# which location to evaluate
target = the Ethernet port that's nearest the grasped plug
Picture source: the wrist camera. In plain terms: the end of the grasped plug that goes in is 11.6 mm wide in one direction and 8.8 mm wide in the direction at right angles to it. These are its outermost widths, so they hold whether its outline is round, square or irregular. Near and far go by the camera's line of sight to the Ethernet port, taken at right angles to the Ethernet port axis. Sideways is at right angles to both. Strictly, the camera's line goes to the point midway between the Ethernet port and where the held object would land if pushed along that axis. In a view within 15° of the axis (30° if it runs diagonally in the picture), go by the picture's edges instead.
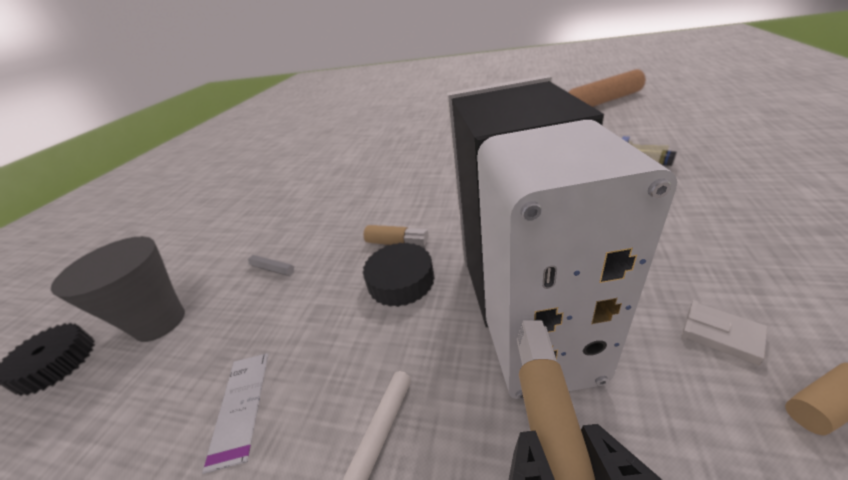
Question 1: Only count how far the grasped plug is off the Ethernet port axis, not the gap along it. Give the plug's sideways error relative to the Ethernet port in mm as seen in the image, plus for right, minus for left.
-6.4 mm
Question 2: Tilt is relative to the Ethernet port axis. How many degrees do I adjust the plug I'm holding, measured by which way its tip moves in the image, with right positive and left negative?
-7.2°
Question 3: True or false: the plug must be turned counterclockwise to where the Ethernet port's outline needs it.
True
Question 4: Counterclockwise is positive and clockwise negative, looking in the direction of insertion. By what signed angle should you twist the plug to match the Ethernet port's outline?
+9.3°
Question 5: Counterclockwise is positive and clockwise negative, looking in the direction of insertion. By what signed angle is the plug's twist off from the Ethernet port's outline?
-9.3°
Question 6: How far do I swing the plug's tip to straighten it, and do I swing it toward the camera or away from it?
1.9°, away from the camera
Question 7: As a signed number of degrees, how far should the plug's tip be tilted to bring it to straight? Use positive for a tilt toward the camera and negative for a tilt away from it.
-1.9°
